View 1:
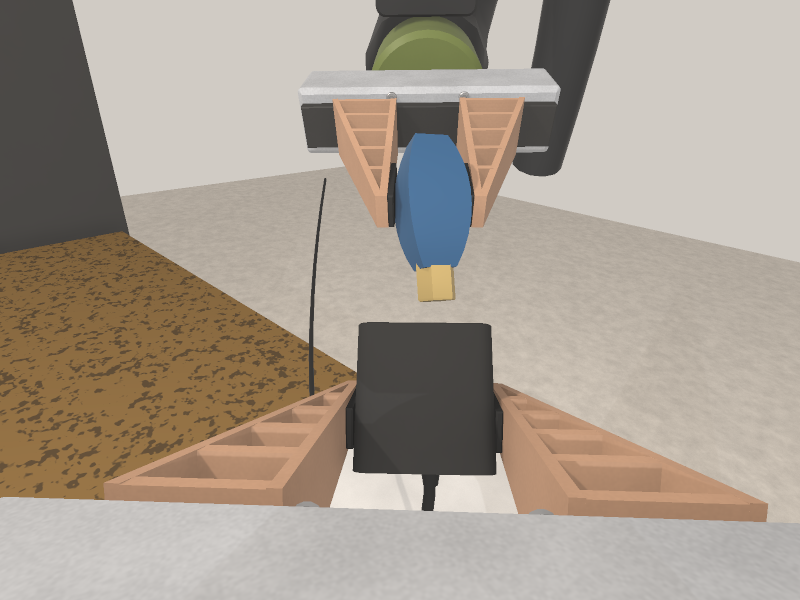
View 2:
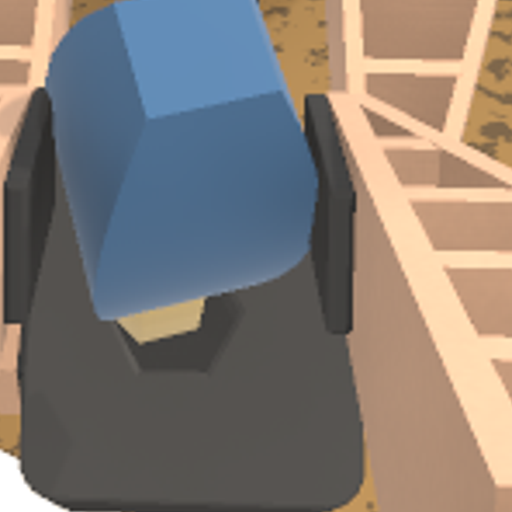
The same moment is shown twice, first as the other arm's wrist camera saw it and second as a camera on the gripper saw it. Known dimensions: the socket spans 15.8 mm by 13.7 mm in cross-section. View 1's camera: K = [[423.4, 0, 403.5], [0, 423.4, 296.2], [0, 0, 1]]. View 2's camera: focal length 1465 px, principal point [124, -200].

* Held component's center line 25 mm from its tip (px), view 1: [432, 228]
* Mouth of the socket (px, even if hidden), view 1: [430, 333]
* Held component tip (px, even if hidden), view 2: [154, 287]
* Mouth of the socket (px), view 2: [174, 309]
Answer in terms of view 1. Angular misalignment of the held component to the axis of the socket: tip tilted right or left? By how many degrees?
Right, 4 deg
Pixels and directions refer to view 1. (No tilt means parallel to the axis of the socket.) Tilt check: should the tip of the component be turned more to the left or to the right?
left
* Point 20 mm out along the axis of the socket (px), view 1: [430, 276]
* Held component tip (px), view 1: [437, 300]
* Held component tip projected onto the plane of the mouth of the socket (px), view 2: [155, 302]
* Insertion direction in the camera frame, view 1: [-0.01, 0.97, -0.24]
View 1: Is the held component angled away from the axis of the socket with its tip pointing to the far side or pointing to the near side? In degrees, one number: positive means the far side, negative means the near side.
11
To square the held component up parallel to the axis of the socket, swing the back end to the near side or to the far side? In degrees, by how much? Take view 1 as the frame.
Far side, 11 deg
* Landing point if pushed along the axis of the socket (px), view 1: [437, 332]
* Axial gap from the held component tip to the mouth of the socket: 11.2 mm
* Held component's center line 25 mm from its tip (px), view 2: [169, 197]
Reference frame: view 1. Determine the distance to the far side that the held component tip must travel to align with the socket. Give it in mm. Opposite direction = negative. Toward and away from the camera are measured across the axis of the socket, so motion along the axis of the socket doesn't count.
0.6
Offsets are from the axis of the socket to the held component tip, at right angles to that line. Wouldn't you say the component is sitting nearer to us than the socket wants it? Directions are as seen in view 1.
Yes
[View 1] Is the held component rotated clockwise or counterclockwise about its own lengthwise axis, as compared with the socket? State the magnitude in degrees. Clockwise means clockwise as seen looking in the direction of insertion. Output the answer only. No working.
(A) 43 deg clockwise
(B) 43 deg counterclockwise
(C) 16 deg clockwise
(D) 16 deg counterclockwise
D
